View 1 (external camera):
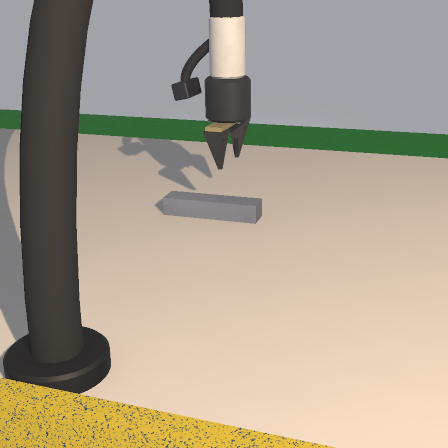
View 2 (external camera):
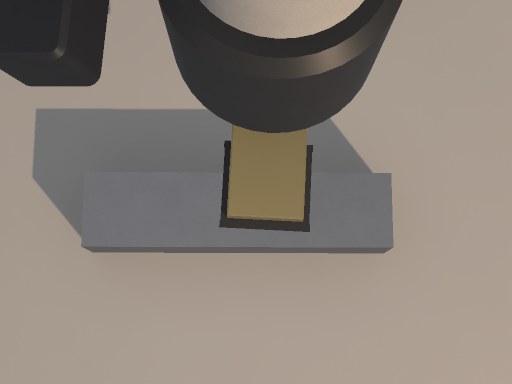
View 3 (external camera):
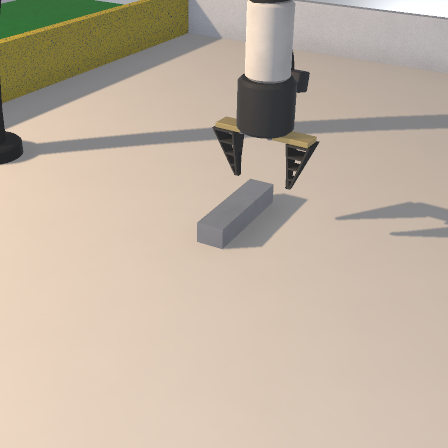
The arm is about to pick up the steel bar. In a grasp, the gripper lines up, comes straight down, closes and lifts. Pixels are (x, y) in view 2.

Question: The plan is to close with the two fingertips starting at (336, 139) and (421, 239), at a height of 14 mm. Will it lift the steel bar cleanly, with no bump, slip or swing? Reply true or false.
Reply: false
